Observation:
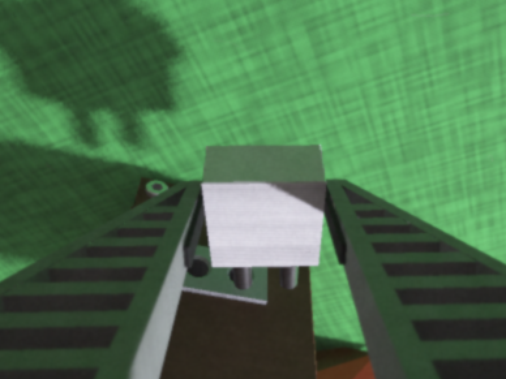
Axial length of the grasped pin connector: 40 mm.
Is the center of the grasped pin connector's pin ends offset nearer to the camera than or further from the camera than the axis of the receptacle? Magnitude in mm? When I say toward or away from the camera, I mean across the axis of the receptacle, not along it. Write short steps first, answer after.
Tip at (265, 282), receptacle at (219, 270)
Gap along the axis ≈ 4.9 mm
Pushed straight in, it lands at (260, 293)
Its miss has a component of 6.6 px nearer to the camera
Scale that way ≈ 2.83 px/mm
Offset = 6.6 / 2.83 = 2.3 mm
So: nearer, 2.3 mm
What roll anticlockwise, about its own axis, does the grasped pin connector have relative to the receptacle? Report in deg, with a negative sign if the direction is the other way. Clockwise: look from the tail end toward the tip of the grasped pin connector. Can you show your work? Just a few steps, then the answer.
Across its tip, its midline runs from (234, 283) to (296, 281)
Matched to the receptacle, that would run from (234, 282) to (296, 282)
So it's rolled about 1° anticlockwise
So: 1
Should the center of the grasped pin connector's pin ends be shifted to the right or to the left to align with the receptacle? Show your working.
Tip at (265, 282), receptacle at (219, 270)
Gap along the axis ≈ 4.9 mm
Pushed straight in, it lands at (260, 293)
Its miss has a component of 47.0 px to the right
Scale that way ≈ 3.67 px/mm
Offset = 47.0 / 3.67 = 12.8 mm
So: left
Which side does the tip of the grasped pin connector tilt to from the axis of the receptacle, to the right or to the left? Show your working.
Tip at (265, 282)
30 mm back along its center line: (264, 197)
If it were straight, that would be at (301, 202)
The difference has a component of 36.5 px to the left
At about 4.48 px/mm, that's 36.5 / 4.48 = 8.1 mm
Its tail end leans asin(8.1 / 30) = 16° that way, so its tip points to the right
So: right
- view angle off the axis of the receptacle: 40°
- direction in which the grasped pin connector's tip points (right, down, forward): [-0.02, 0.70, 0.71]
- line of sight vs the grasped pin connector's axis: 39°
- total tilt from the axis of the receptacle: 16°
